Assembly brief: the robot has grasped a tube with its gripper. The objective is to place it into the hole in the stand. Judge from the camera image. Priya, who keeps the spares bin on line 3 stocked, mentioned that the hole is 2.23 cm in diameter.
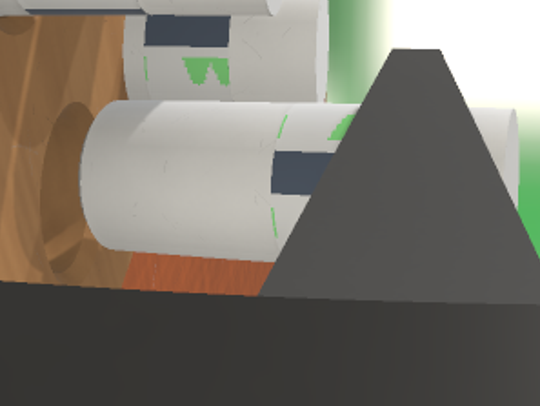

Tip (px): [113, 174]
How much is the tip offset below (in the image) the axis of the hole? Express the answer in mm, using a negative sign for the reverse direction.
-3.1
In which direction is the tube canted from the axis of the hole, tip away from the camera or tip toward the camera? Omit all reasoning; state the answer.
Away
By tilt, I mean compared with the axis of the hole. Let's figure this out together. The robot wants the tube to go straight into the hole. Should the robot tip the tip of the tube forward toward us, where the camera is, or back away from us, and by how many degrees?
Forward toward us, 11 degrees.
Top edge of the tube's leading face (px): [117, 107]
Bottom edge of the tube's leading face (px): [110, 241]
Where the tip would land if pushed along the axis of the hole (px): [86, 173]
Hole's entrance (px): [75, 194]
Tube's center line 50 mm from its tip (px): [455, 190]
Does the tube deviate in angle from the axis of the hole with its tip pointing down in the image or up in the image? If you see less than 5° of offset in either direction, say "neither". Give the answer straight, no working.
neither
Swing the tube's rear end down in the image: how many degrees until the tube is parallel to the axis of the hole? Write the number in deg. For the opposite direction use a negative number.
-1
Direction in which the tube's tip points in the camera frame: [-0.98, -0.04, 0.18]
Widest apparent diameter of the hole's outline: 157 px
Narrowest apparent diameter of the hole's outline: 54 px
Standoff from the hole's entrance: 4.2 mm
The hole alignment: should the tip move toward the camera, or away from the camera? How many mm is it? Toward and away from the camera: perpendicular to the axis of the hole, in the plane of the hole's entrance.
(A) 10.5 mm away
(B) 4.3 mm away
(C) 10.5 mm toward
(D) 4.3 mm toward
D
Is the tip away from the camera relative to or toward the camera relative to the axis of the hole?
Away
